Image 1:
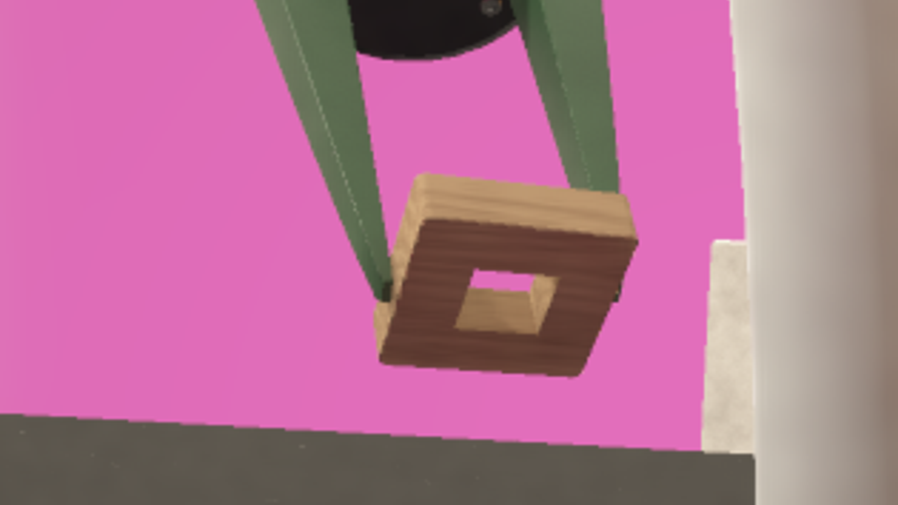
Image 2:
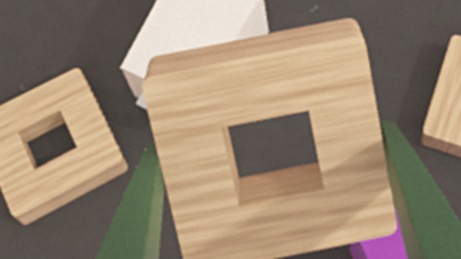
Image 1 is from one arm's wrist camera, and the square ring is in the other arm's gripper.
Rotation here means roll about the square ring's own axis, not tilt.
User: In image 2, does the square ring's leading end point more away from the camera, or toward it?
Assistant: away
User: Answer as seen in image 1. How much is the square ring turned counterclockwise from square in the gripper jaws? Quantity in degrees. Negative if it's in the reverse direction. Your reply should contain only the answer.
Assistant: -7
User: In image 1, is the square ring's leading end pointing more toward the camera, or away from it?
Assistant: toward
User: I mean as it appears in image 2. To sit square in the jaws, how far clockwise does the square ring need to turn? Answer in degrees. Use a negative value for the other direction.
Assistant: 7
